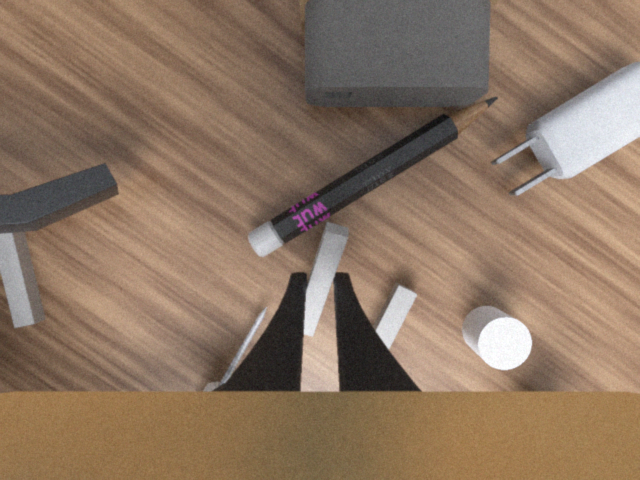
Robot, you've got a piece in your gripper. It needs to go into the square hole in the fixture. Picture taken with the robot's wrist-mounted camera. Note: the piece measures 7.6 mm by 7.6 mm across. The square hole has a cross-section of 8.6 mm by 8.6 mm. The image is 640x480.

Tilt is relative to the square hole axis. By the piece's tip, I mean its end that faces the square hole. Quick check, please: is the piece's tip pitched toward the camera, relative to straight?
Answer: Yes
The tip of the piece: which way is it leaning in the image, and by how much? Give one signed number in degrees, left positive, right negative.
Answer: -17°
